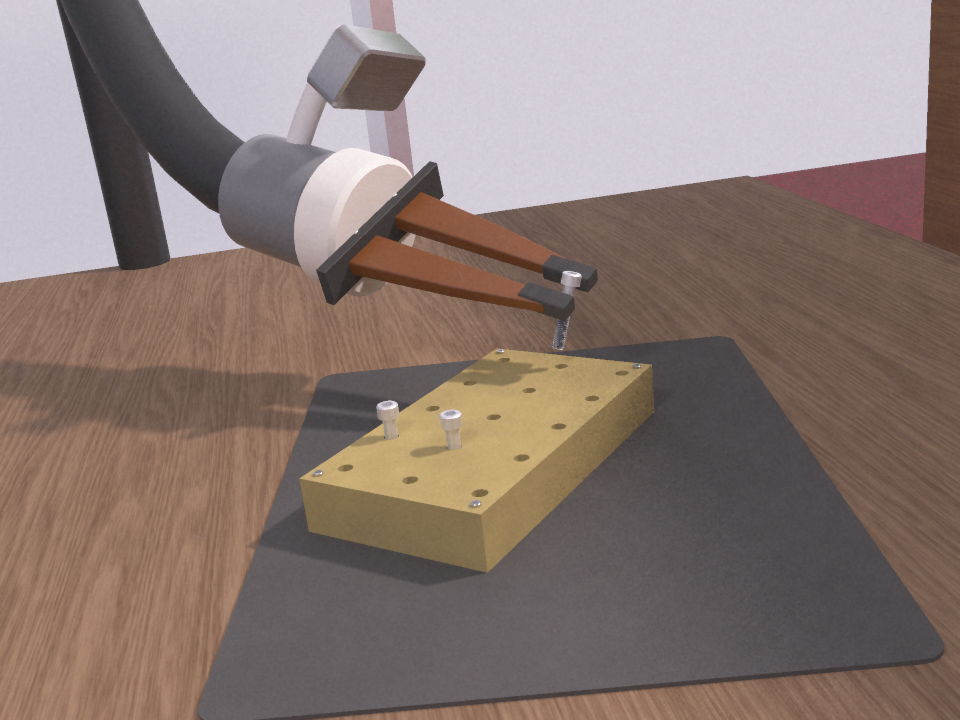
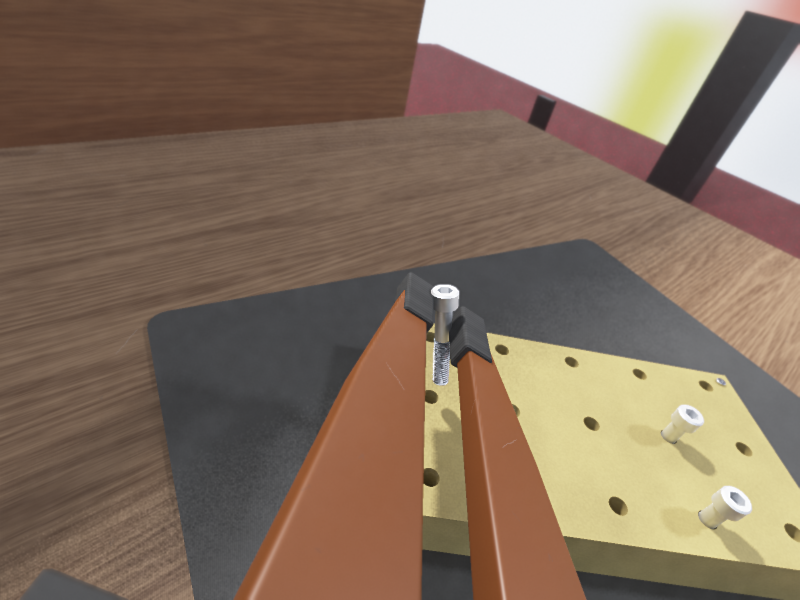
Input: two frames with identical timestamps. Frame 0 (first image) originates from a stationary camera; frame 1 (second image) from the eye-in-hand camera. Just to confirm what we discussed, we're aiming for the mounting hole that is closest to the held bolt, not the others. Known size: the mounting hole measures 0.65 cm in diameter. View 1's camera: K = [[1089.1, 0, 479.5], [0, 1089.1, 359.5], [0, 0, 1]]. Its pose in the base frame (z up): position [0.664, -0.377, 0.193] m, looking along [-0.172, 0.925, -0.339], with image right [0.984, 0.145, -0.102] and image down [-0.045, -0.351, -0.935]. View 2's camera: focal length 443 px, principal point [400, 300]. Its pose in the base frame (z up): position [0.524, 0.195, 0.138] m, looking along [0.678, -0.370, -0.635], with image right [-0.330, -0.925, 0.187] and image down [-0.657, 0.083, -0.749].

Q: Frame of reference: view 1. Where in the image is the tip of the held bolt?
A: [557, 348]
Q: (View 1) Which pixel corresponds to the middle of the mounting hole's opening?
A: [561, 366]
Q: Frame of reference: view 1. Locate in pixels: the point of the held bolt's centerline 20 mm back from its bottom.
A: [565, 308]
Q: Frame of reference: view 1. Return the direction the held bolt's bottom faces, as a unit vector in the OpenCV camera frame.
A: [-0.17, 0.95, 0.27]
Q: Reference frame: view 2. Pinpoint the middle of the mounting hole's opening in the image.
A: [430, 396]
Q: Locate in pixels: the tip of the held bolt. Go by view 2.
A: [440, 380]
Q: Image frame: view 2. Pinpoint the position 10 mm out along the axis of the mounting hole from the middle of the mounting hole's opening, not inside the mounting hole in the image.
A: [436, 380]
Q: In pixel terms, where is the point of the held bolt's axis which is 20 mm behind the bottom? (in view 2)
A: [442, 335]
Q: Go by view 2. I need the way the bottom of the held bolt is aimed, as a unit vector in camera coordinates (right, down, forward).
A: [0.00, 0.88, 0.48]
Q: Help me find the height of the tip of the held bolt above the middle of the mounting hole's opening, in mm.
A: 10
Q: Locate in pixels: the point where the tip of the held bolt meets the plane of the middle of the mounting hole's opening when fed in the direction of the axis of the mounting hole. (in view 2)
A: [434, 397]
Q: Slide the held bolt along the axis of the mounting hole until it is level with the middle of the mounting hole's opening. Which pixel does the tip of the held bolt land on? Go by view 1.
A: [559, 367]
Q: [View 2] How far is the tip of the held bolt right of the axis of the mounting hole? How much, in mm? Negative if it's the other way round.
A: +1
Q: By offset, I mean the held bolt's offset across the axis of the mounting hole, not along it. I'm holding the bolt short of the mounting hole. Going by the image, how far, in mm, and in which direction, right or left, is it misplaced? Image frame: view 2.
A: 1 mm, right
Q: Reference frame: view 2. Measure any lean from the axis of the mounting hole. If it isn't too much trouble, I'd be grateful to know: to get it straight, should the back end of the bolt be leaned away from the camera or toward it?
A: Toward
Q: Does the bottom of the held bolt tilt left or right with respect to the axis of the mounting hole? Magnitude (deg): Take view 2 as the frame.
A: 14° right
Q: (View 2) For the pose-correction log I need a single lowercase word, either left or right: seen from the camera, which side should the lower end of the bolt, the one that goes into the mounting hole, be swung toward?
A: left
